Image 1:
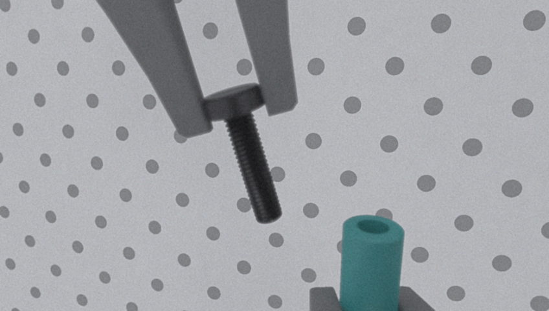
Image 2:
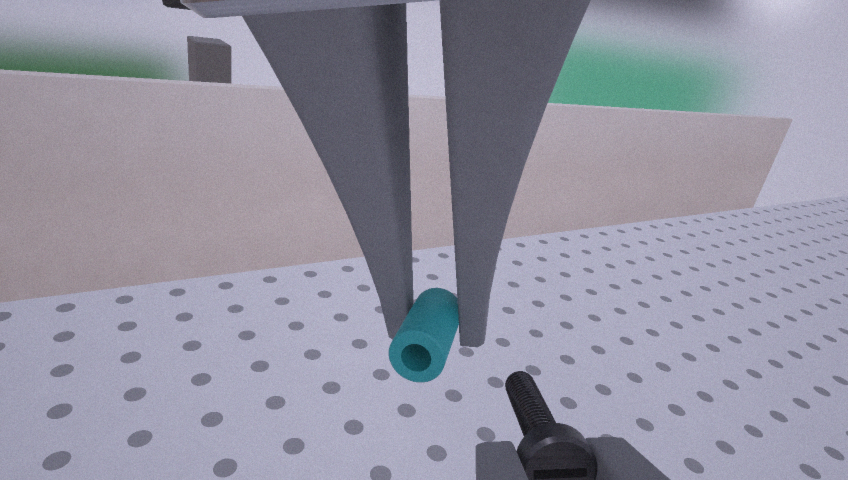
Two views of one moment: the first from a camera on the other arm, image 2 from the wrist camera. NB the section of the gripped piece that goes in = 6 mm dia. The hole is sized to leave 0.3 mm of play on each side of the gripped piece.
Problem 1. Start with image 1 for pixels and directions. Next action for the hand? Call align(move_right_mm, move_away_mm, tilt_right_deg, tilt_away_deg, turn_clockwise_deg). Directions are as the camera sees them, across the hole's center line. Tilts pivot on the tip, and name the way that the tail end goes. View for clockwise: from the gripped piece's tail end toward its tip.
align(21.5, -0.2, 13, 8, 0)
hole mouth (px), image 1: (372, 226)
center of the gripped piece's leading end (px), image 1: (269, 216)
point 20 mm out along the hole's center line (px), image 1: (379, 129)
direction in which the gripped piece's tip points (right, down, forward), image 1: [0.26, 0.91, 0.33]
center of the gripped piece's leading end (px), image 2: (519, 384)
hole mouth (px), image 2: (416, 357)
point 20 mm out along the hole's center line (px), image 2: (388, 417)
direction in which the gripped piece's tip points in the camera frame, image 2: [-0.03, -0.18, 0.98]
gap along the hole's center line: 0.9 mm
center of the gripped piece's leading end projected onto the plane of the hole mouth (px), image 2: (519, 381)
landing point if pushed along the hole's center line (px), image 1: (269, 220)
